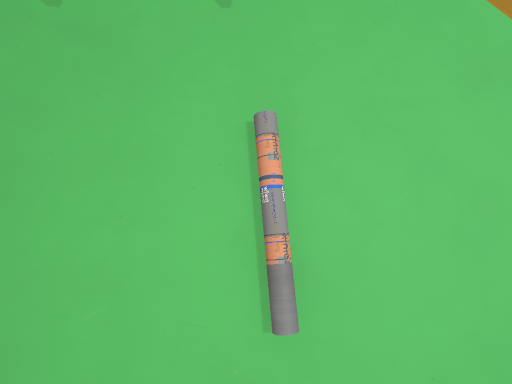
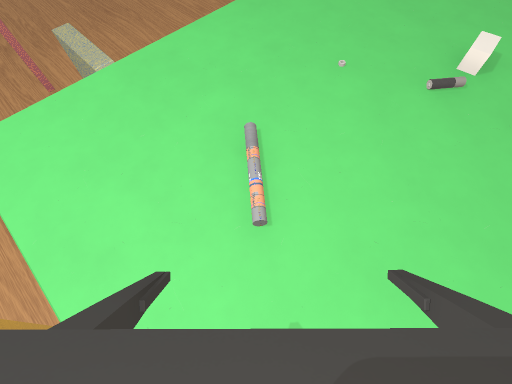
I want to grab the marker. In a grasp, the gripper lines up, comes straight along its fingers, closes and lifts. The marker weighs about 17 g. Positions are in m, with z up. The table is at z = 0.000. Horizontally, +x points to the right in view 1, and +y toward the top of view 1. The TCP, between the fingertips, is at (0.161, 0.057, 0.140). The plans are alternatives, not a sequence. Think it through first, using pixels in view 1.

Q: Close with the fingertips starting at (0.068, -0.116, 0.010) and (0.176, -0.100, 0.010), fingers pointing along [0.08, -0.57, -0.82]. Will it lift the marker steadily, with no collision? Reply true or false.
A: Open fingertips: (103, 241) and (273, 215)
Their height above the table: 0.010 m
Way in: a finger hits the marker at (274, 203).
Answer: false

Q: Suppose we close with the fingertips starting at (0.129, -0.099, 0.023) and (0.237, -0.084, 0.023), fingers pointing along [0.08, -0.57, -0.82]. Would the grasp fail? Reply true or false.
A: Open fingertips: (197, 211) and (376, 186)
Their height above the table: 0.023 m
Way in: clear.
Between the pads: nothing. They close 0.007 m short of it.
Answer: true
